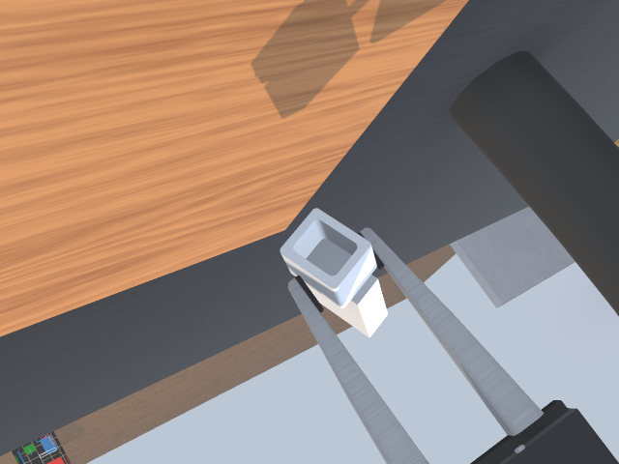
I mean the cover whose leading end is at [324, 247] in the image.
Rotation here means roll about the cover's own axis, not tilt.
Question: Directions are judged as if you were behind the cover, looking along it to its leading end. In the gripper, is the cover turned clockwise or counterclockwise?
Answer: clockwise

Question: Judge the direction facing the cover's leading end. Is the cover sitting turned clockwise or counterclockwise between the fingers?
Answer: counterclockwise

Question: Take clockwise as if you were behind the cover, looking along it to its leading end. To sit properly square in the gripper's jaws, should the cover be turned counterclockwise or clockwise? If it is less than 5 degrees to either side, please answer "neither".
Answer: counterclockwise
